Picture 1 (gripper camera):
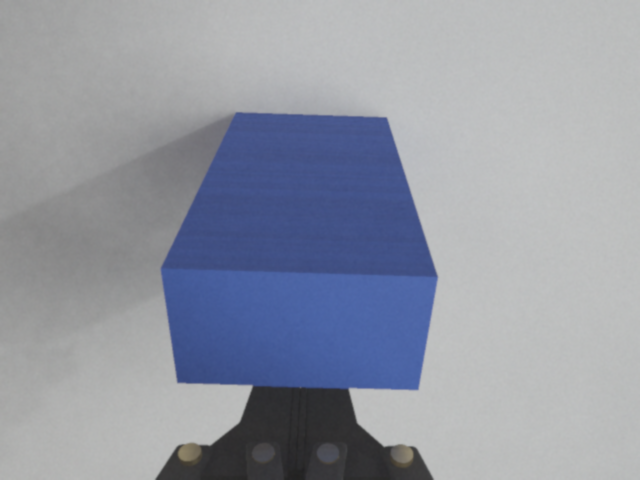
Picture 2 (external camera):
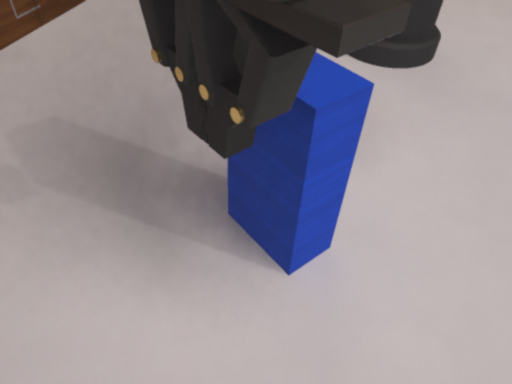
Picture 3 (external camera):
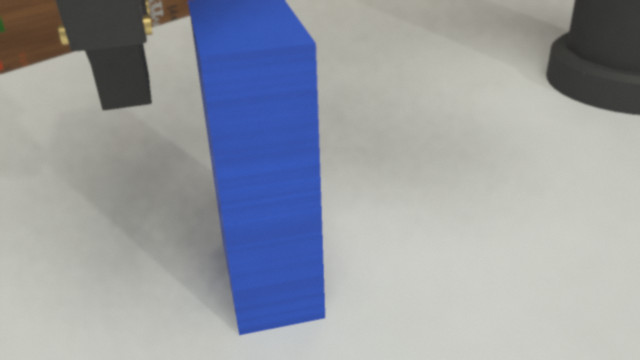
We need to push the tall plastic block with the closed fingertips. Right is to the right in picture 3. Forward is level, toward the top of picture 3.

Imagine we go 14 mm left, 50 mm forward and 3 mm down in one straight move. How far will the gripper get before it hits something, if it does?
All the way
